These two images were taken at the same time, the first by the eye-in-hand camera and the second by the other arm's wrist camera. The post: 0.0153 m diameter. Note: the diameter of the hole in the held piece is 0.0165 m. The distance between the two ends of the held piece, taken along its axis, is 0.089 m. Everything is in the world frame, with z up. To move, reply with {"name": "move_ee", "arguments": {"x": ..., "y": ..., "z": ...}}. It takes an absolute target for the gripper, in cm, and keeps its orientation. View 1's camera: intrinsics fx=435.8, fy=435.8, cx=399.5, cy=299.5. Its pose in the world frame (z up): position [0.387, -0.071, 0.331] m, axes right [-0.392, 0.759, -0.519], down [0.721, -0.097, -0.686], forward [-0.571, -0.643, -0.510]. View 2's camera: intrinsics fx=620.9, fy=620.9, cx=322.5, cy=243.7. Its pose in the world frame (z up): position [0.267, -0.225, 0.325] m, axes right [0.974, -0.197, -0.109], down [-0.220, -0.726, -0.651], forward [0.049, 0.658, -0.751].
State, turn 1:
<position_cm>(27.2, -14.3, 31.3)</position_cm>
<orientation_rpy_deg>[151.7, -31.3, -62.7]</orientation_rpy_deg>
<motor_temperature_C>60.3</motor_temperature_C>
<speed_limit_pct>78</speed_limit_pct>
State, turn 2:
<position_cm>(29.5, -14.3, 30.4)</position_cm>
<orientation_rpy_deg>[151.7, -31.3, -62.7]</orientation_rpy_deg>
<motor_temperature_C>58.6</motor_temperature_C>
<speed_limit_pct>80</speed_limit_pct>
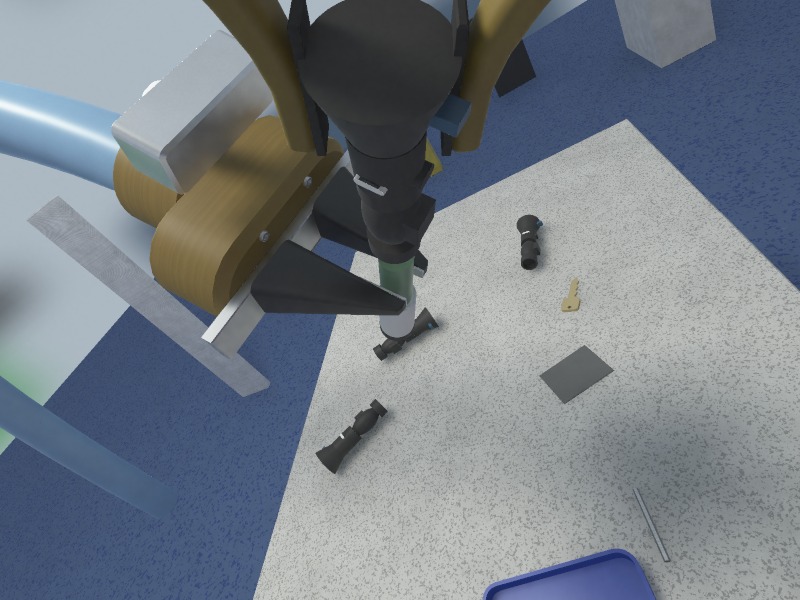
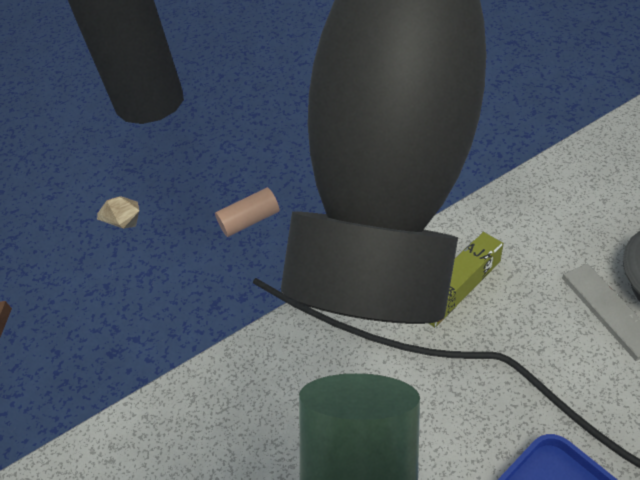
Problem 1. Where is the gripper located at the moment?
(29.5, -14.3, 30.4)
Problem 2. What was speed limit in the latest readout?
80%
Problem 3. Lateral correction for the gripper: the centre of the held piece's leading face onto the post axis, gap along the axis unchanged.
{"name": "move_ee", "arguments": {"x": 29.5, "y": -14.3, "z": 30.4}}
